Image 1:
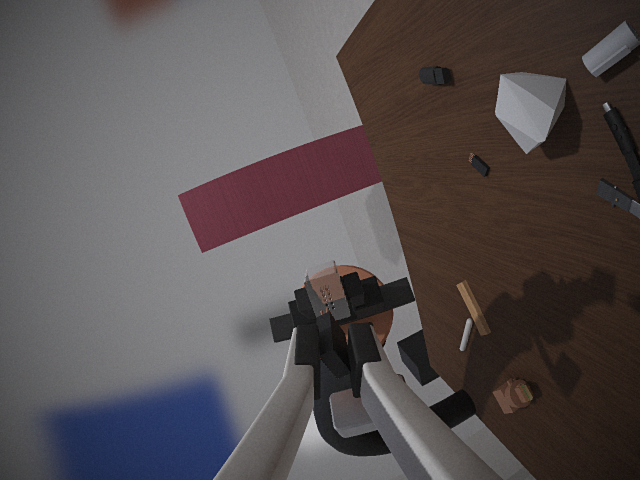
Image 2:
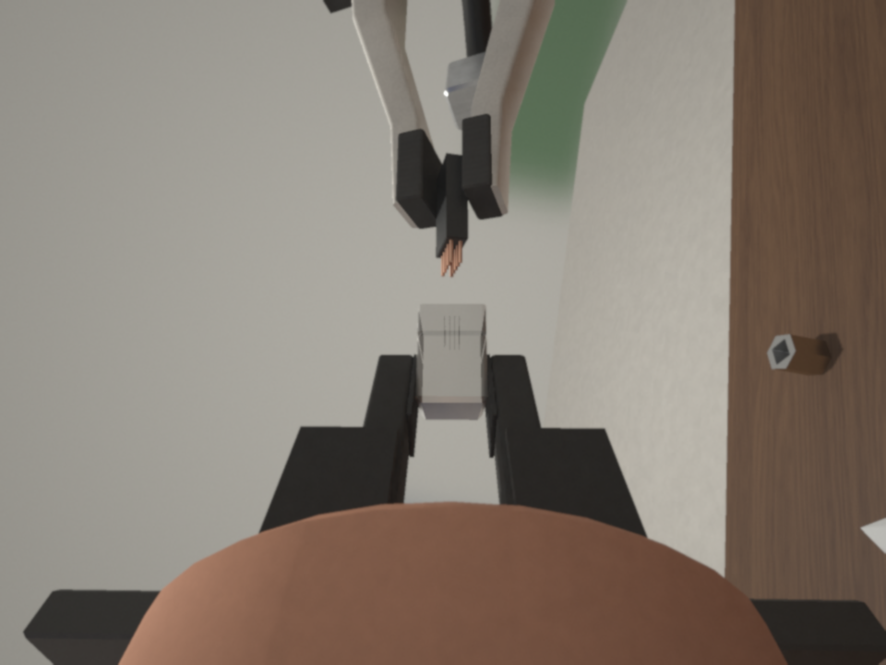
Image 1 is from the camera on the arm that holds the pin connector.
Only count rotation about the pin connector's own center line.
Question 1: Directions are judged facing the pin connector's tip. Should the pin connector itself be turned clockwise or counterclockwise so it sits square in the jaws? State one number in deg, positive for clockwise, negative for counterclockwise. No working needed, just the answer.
-30.6
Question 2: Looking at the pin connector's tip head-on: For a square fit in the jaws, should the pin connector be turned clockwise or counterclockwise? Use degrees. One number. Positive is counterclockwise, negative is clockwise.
30.6
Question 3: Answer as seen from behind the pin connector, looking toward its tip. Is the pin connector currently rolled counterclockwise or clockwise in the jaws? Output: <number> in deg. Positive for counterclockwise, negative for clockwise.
30.6
